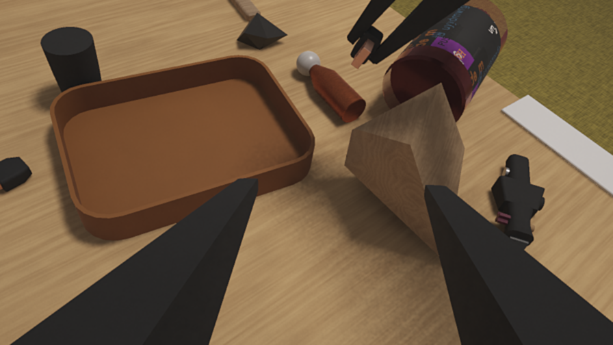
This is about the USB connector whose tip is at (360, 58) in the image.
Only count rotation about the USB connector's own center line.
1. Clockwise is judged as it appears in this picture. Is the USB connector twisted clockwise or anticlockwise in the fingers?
anticlockwise
